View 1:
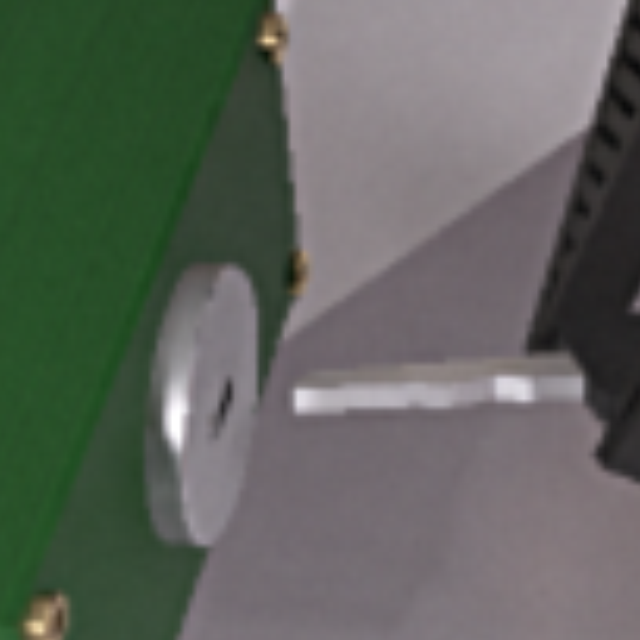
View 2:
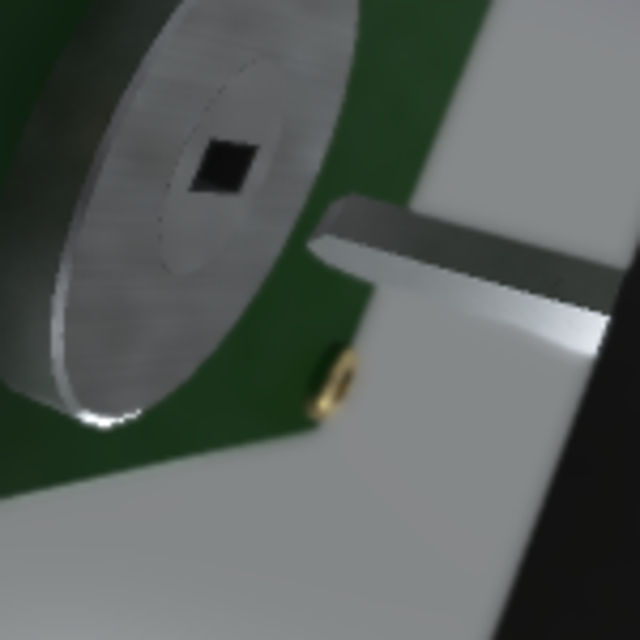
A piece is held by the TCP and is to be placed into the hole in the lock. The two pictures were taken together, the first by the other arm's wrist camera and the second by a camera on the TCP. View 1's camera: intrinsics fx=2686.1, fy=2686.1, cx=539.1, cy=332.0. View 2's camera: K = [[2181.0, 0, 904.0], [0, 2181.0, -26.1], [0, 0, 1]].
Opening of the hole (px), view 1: [224, 405]
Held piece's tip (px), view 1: [293, 396]
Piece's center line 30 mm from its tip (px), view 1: [562, 376]
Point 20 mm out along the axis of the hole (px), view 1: [405, 425]
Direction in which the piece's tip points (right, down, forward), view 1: [-0.97, 0.07, -0.23]
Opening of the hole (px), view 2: [224, 167]
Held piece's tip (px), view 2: [327, 233]
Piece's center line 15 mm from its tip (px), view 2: [546, 296]
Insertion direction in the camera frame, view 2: [-0.93, -0.35, 0.12]
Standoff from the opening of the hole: 7.5 mm
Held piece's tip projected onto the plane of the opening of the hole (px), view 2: [205, 183]
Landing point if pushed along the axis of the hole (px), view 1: [226, 388]
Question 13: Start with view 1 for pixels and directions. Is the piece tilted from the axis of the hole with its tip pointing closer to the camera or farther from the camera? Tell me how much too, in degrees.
Closer, 20.6 degrees
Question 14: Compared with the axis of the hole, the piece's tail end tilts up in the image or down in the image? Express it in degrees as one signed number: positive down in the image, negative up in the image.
-10.4
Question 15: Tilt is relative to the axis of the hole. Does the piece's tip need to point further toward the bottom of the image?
No
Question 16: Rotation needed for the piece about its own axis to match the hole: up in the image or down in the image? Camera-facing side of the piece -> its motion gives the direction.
Down
